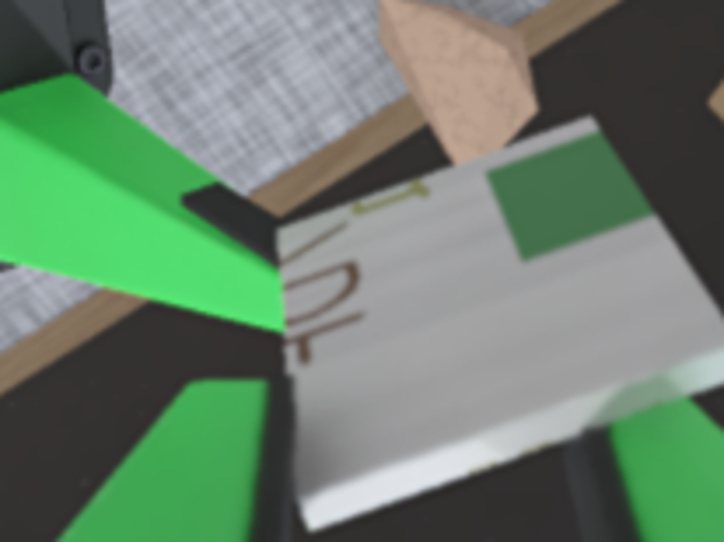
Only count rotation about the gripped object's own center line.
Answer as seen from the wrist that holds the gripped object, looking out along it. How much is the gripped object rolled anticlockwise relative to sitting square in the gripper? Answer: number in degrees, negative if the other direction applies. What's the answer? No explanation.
+19
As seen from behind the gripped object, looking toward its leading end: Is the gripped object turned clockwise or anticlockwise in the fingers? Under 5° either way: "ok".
Anticlockwise
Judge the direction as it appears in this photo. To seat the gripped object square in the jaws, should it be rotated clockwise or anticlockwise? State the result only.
Clockwise
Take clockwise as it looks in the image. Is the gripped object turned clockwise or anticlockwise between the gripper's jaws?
Anticlockwise
